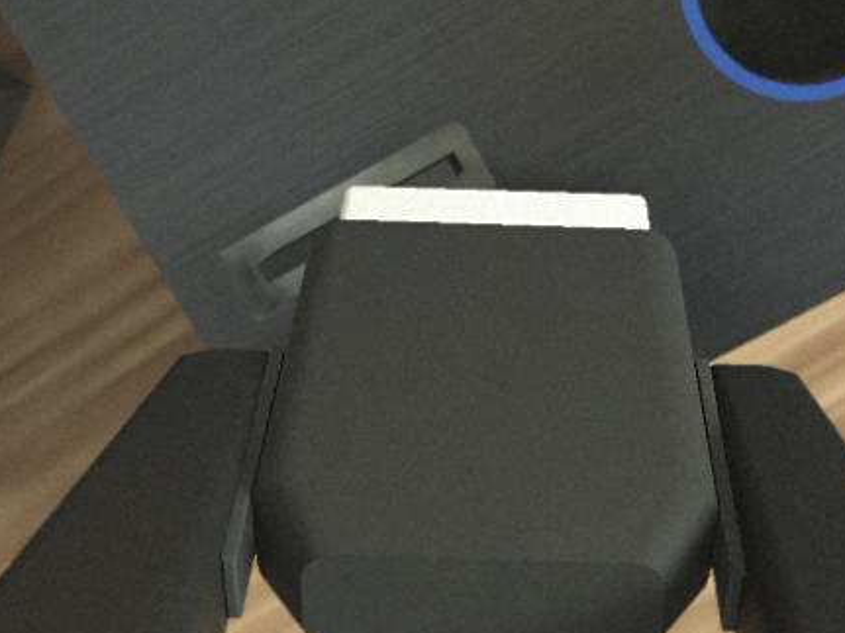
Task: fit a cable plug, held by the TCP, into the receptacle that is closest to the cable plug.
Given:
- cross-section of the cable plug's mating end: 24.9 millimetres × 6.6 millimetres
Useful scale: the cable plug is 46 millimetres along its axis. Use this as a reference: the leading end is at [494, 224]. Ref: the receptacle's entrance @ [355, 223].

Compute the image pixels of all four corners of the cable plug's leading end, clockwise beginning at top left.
[344, 184], [645, 194], [639, 263], [347, 254]

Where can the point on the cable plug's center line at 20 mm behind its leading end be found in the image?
[490, 359]

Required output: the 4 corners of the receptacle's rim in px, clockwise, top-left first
[213, 255], [459, 117], [499, 190], [255, 325]

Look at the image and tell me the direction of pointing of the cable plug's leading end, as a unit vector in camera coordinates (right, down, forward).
[0.00, -0.56, 0.83]

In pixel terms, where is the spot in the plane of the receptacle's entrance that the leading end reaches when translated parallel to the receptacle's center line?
[499, 212]

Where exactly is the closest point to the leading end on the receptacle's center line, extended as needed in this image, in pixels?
[341, 236]

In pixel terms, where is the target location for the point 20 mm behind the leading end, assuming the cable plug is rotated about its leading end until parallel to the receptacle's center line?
[479, 263]

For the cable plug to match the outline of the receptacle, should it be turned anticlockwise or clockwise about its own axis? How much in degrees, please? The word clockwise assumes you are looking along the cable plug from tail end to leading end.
31.5 deg anticlockwise

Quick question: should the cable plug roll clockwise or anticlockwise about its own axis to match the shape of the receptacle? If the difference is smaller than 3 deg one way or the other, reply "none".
anticlockwise

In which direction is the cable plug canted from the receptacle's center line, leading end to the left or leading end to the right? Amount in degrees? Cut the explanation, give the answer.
1.9 deg left

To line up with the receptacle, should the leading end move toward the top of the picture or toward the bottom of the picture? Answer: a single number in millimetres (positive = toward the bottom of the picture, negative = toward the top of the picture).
1.1

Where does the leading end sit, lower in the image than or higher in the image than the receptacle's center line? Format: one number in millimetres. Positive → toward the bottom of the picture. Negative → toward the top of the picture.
-1.1

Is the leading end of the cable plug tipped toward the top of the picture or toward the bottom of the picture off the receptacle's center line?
up

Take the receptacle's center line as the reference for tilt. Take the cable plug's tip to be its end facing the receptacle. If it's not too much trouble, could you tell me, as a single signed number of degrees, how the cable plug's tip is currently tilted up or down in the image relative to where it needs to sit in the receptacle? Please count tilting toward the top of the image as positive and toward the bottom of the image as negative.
+21.4°
